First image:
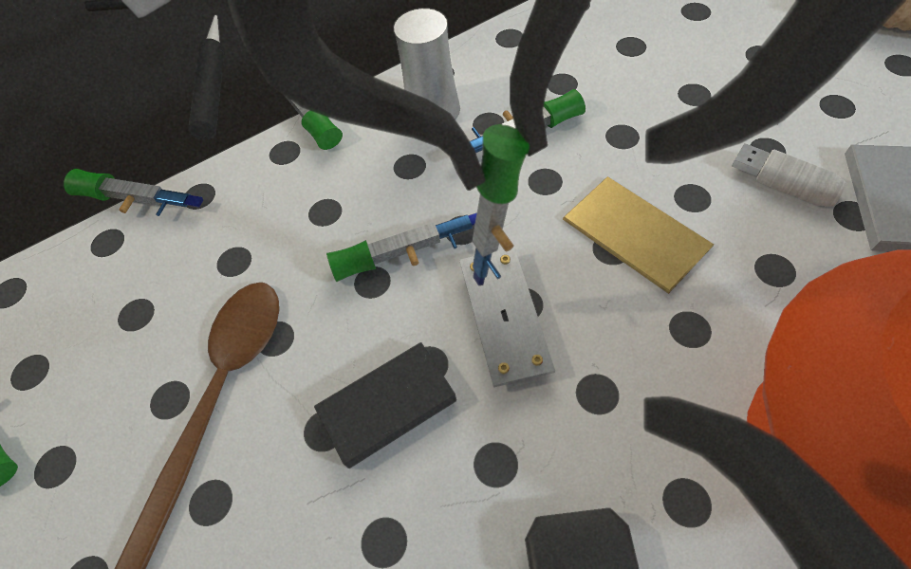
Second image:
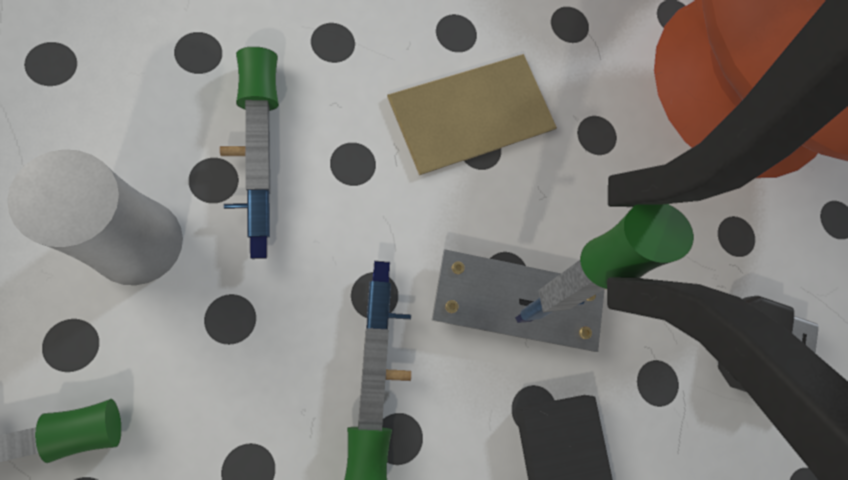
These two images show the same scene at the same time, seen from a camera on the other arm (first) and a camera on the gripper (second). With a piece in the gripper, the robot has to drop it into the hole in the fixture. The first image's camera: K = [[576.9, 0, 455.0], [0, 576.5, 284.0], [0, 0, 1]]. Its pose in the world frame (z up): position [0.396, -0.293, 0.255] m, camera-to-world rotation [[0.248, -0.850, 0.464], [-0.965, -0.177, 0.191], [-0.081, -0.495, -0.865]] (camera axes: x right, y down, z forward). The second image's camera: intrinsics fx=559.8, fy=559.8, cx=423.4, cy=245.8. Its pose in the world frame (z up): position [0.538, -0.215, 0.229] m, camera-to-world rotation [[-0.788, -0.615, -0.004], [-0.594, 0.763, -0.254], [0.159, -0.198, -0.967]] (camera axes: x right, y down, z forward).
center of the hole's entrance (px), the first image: (504, 315)
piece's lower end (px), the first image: (477, 280)
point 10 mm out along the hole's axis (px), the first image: (504, 304)
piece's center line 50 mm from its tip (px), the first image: (495, 193)
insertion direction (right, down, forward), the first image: [0.08, 0.50, 0.86]
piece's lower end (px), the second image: (523, 319)
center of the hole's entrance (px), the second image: (526, 302)
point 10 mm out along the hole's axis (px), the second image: (536, 299)
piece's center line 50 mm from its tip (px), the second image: (603, 267)
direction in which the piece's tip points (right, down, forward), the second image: [-0.18, 0.35, 0.92]
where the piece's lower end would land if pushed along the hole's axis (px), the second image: (503, 323)
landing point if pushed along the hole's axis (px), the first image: (480, 305)

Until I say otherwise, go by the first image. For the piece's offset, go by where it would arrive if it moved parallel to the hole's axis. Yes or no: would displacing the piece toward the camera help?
Yes

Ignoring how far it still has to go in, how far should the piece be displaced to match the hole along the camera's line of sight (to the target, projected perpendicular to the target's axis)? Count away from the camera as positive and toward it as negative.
-5.1 mm

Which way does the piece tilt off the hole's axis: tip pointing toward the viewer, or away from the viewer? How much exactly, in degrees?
toward, 1.9°

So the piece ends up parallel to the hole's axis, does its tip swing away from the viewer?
yes

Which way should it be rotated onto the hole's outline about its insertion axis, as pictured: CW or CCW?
CW

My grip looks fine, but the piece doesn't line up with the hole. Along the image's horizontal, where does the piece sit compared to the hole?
To the left of it.

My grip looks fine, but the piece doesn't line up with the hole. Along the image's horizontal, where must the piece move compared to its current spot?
To the right of it.

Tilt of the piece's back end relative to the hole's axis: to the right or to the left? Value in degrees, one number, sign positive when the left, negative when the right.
-8.9

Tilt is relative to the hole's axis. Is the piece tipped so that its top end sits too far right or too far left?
right
